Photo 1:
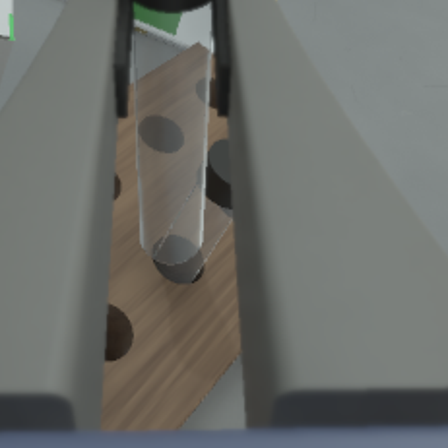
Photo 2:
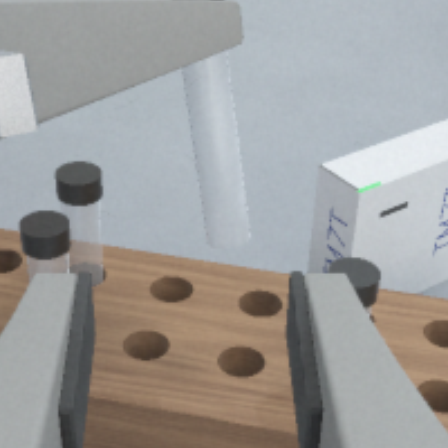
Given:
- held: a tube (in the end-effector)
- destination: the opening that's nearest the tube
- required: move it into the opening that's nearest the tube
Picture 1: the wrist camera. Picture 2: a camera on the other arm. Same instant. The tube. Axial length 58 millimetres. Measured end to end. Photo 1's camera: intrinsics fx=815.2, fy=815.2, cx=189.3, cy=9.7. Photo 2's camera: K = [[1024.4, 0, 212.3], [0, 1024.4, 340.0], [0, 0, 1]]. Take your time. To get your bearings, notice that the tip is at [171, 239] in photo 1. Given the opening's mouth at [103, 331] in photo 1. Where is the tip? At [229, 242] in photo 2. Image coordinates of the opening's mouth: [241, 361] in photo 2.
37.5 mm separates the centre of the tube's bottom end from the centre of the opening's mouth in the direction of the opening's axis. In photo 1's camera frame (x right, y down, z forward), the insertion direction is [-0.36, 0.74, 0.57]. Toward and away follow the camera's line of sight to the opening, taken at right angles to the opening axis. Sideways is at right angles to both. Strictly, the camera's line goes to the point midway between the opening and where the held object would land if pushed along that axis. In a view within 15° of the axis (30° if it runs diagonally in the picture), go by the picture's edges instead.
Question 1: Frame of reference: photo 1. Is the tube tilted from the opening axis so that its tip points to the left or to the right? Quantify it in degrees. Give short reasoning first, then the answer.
Tip at [171, 239]
30 mm back along its center line: [171, 109]
If it were straight, that would be at [245, 114]
The difference has a component of 65.7 px to the left
At about 7.27 px/mm, that's 65.7 / 7.27 = 9.0 mm
Its rear end leans asin(9.0 / 30) = 17° that way, so its tip points to the right
Answer: 17 degrees right
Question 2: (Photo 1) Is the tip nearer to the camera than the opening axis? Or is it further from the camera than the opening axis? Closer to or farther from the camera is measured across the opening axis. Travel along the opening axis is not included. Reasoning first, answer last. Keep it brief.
Photo 1: tip at [171, 239], opening at [103, 331]
Photo 2: tip at [229, 242], opening at [241, 361]
Let g be the gap along the axis, d the offset away from photo 1's camera, and s the offset to the right in photo 1
s ≈ 2.2 mm
In photo 1 it looks 16.9 mm out along the axis: 0.55 g + 0.83 d - 0.01 s = 16.9
In photo 2 it looks 26.9 mm out along the axis: 0.76 g + 0.05 d - 0.65 s = 26.9
Solving: g = 37.6 mm, d = -4.5 mm
Answer: nearer
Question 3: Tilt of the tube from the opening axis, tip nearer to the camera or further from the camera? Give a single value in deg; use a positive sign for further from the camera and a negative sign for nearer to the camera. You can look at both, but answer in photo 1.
10
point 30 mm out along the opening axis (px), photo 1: [155, 240]
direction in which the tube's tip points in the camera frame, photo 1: [-0.02, 0.77, 0.63]
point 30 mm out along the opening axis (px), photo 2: [247, 264]
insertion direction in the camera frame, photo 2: [-0.03, 0.77, 0.63]
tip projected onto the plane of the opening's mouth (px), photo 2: [223, 366]
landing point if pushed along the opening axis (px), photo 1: [102, 356]
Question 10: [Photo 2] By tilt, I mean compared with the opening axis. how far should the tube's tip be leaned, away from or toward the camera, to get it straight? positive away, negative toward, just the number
+17°
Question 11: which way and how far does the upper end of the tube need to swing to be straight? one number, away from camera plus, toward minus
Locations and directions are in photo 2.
-17°
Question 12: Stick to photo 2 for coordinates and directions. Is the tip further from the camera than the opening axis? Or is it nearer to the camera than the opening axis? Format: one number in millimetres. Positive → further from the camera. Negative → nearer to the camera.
-2.4
